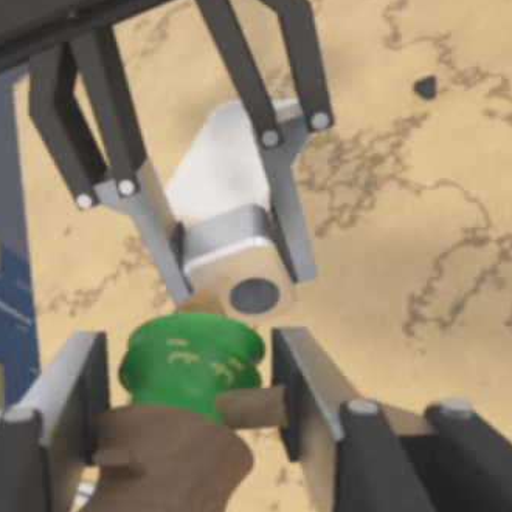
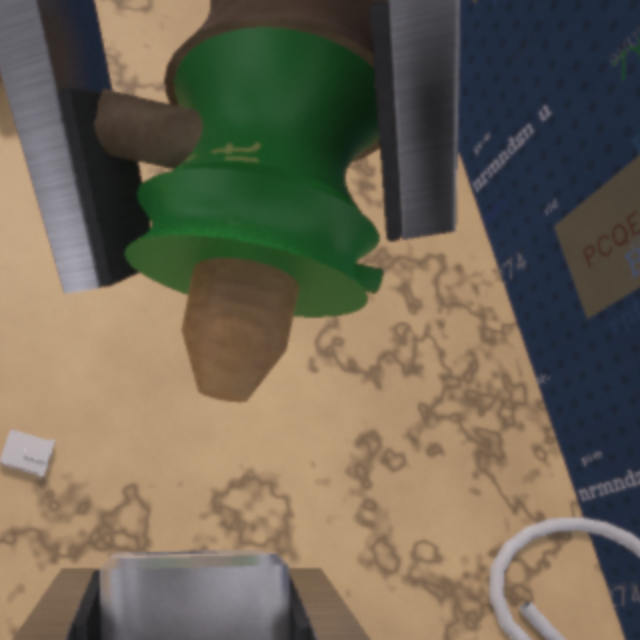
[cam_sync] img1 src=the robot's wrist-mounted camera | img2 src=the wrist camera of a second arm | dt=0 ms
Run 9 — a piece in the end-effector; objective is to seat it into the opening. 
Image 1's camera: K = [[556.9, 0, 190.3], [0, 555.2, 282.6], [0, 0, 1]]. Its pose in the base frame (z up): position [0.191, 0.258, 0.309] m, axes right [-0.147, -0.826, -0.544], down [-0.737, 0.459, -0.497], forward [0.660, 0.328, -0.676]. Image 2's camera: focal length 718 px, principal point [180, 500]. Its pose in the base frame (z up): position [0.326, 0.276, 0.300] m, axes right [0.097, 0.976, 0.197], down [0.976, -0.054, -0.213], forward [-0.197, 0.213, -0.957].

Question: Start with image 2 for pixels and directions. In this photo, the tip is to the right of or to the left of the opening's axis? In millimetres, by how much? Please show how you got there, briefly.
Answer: Tip at [222, 395], opening at [174, 552]
Gap along the axis ≈ 24.7 mm
Pushed straight in, it lands at [226, 557]
Its miss has a component of 51.0 px to the right
Scale that way ≈ 5.85 px/mm
Offset = 51.0 / 5.85 = 8.7 mm
So: Right, 8.7 mm
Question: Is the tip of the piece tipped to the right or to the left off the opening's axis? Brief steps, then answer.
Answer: Tip at [222, 395]
50 mm back along its center line: [285, 83]
If it were straight, that would be at [215, 78]
The difference has a component of 70.0 px to the right
At about 6.42 px/mm, that's 70.0 / 6.42 = 10.9 mm
Its rear end leans asin(10.9 / 50) = 13° that way, so its tip points to the left
So: Left
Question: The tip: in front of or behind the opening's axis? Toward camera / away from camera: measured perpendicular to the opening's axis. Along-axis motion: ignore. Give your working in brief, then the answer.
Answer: Image 2: tip at [222, 395], opening at [174, 552]
Image 1: tip at [206, 298], opening at [254, 296]
Let g be the gap along the axis, d the offset away from image 2's camera, and s the offset to the right in image 2
s ≈ 8.7 mm
In image 2 it looks 23.8 mm out along the axis: 1.0 g + 0.03 d = 23.8
In image 1 it looks -1.5 mm out along the axis: 0.69 g + 0.71 d + 0.13 s = -1.5
Solving: g = 24.6 mm, d = -27.6 mm
So: In front
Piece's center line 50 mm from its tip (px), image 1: [168, 464]
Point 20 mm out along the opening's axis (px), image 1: [260, 340]
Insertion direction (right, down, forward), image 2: [0.02, 1.00, -0.04]
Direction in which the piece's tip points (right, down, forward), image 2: [-0.20, 0.98, -0.04]
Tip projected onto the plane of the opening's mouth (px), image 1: [202, 244]
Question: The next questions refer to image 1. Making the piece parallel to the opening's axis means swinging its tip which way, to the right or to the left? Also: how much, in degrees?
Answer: Left, 12°
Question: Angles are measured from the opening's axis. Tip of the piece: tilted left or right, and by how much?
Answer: Right by 12°
